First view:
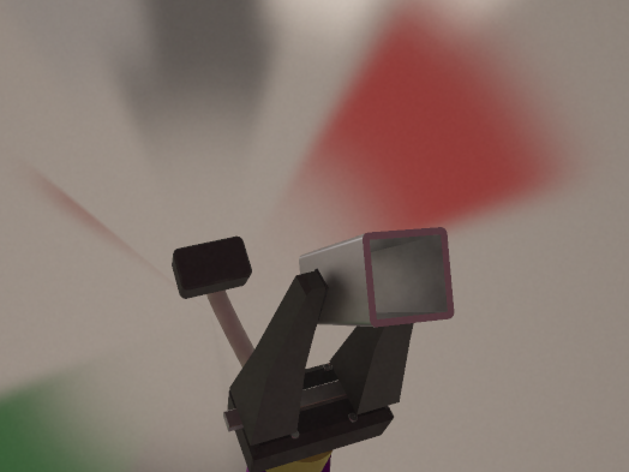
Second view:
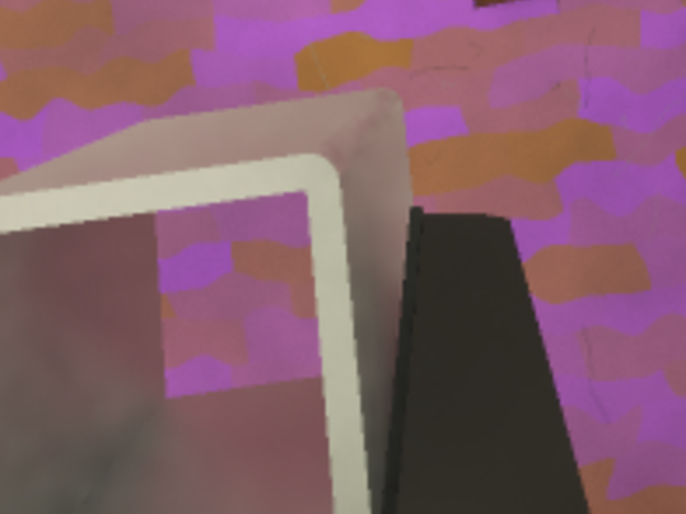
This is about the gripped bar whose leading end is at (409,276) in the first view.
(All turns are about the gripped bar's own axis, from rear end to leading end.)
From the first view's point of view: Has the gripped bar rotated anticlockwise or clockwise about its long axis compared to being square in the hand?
Clockwise

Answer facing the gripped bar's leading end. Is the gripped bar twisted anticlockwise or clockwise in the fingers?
Clockwise

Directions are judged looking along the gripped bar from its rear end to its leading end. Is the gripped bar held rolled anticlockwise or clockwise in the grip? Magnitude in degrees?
7.5° anticlockwise

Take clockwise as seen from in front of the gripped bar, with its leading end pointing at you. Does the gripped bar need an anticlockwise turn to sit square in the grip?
Yes
